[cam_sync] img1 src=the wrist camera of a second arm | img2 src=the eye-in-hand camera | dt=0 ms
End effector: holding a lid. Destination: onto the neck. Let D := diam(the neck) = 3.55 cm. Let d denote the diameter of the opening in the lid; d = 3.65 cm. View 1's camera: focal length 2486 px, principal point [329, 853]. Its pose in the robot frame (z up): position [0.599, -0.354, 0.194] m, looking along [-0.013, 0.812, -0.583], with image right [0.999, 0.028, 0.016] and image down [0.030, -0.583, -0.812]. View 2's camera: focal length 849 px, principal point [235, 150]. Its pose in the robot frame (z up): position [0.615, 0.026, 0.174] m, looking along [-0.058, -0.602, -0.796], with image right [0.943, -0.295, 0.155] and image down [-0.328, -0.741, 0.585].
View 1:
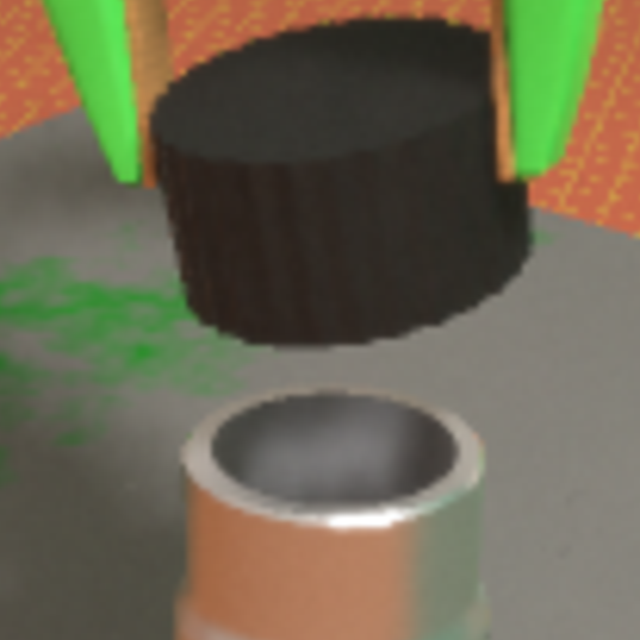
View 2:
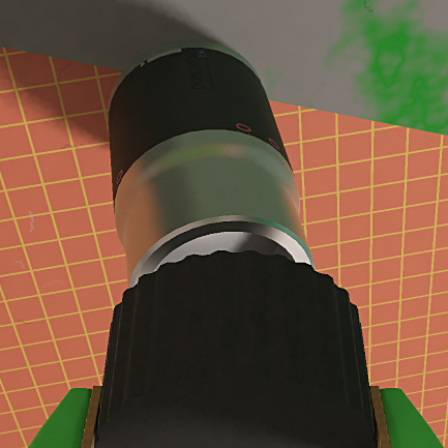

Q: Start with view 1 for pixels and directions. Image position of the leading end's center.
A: [357, 265]
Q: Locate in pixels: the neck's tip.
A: [334, 447]
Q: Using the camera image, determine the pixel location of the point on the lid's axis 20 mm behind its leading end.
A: [330, 97]
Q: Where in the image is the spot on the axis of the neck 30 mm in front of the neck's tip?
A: [339, 198]
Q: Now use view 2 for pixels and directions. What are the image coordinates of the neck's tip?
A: [223, 290]
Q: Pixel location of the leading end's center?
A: [235, 333]
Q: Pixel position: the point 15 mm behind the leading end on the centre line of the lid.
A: [235, 415]
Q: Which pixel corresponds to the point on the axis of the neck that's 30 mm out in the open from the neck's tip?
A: [250, 424]
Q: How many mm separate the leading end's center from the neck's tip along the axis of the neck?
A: 19 mm
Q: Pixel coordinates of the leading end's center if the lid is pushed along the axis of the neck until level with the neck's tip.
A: [219, 255]
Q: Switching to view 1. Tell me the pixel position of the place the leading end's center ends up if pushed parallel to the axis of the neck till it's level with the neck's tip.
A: [354, 414]
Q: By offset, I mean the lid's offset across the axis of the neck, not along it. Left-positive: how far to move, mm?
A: 2 mm
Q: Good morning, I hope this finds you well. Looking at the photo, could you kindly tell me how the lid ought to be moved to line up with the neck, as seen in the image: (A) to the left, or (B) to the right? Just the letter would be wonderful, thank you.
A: A
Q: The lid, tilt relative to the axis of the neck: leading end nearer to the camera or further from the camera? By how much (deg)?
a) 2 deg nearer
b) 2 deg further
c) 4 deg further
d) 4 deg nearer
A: b
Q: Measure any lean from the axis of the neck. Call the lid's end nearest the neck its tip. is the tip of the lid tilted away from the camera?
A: yes
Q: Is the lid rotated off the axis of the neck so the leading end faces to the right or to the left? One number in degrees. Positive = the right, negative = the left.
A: 10
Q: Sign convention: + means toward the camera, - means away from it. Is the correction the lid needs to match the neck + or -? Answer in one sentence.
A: The correction is +.
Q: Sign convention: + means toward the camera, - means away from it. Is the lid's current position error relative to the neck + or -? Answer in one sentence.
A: The error is -.
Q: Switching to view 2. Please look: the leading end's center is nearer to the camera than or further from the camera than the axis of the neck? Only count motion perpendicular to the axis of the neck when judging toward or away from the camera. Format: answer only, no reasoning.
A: Nearer
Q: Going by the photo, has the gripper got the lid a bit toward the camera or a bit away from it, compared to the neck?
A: A bit toward the camera, 9 mm.
